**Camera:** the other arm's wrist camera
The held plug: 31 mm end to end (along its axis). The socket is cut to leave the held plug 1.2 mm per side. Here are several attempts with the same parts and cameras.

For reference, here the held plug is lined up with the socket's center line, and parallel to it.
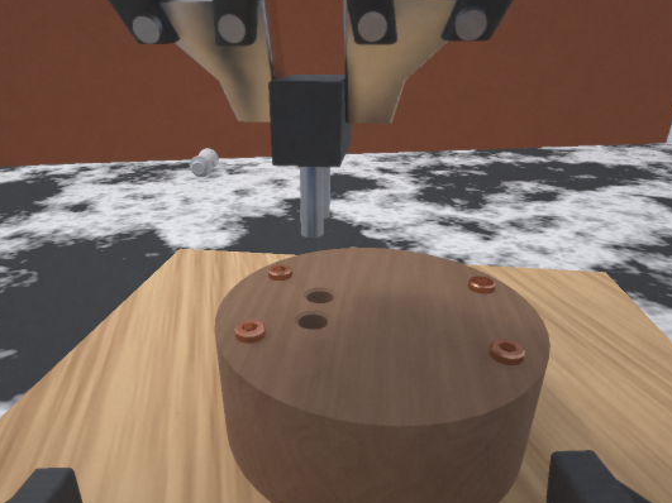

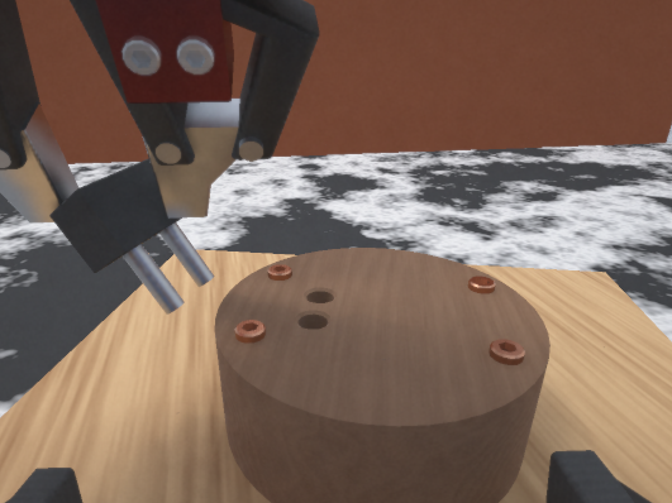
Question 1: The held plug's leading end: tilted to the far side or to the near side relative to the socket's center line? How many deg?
Near side, 14.6 degrees
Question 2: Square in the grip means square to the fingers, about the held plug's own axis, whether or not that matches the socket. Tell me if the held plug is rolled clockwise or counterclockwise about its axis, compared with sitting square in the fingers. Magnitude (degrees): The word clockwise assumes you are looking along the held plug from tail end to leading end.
Clockwise, 33.5 degrees
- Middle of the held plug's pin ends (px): (191,294)

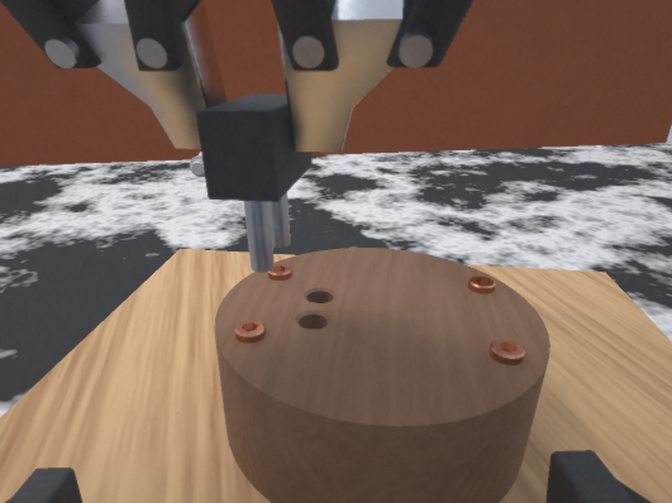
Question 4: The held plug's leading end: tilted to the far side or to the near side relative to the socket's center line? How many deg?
Far side, 0.8 degrees
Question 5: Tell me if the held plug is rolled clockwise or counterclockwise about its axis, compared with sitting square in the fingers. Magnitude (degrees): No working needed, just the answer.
Clockwise, 4.4 degrees
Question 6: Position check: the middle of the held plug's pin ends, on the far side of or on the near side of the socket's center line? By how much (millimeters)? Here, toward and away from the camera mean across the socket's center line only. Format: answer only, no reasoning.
Near side, 8.5 mm
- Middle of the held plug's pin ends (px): (272,254)

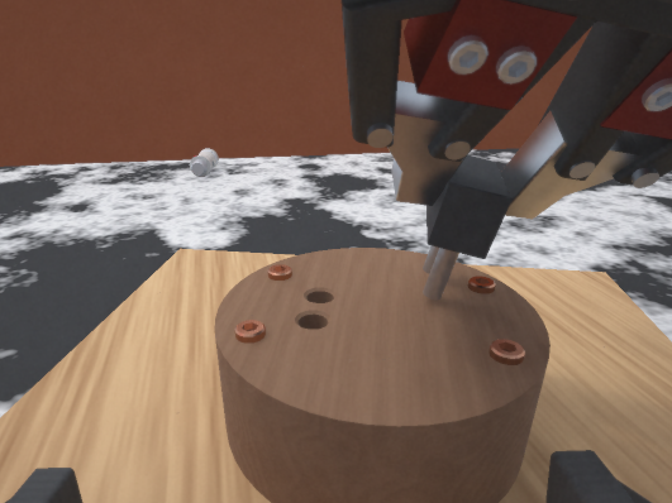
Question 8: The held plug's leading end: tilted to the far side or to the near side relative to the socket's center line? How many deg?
Far side, 5.3 degrees
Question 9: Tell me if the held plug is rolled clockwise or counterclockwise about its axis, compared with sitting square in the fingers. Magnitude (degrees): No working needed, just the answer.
Clockwise, 18.2 degrees
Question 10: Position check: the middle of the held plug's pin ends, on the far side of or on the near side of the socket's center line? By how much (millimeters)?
Far side, 12.9 mm
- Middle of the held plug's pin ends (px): (431,281)

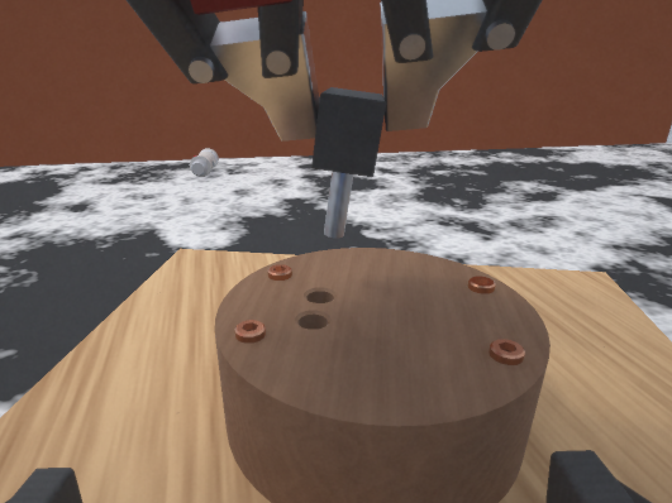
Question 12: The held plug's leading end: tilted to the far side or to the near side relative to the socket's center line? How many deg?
Near side, 1.1 degrees
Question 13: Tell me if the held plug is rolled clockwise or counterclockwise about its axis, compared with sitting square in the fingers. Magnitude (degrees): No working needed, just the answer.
Counterclockwise, 0.4 degrees
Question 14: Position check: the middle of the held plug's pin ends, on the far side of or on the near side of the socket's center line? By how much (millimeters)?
Far side, 8.2 mm
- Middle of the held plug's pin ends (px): (335,226)

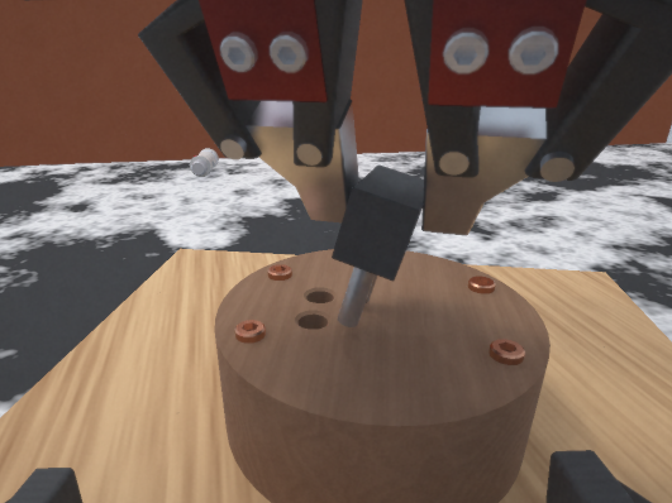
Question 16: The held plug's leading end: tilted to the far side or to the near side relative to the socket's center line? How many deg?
Far side, 1.3 degrees
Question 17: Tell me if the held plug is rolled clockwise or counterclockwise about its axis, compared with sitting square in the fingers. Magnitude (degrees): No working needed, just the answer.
Counterclockwise, 0.3 degrees
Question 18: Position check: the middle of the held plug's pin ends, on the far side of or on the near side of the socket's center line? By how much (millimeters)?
Near side, 5.3 mm
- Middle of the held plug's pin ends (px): (353,308)

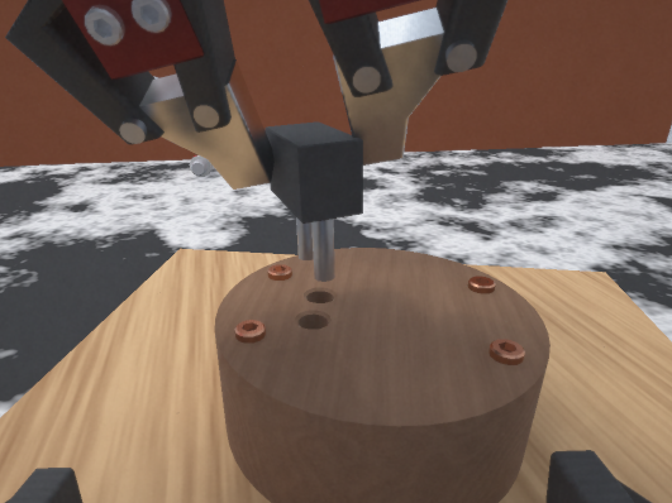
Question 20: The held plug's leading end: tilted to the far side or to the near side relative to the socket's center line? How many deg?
Far side, 0.8 degrees
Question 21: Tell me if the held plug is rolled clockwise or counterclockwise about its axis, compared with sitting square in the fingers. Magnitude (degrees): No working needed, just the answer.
Counterclockwise, 27.6 degrees
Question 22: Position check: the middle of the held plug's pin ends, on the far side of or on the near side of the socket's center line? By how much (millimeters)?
0.0 mm
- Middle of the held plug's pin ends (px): (315,266)

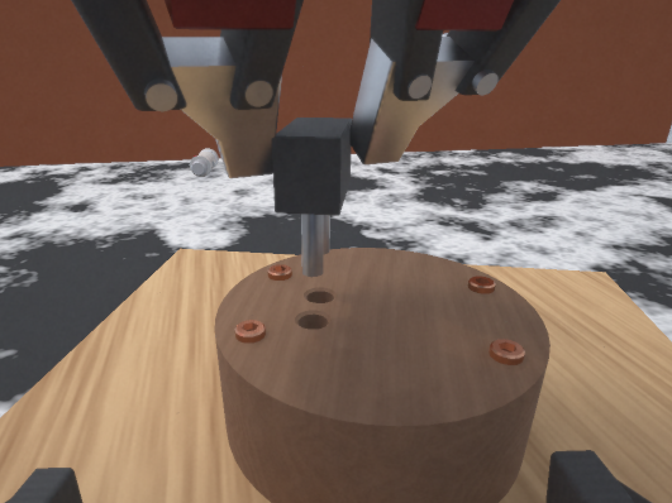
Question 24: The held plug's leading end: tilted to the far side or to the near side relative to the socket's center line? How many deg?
Far side, 0.5 degrees
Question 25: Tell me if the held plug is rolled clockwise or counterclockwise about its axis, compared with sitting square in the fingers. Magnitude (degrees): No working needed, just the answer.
Clockwise, 29.8 degrees
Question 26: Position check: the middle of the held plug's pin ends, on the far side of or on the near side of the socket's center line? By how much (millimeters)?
Far side, 0.3 mm
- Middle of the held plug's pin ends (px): (316,261)
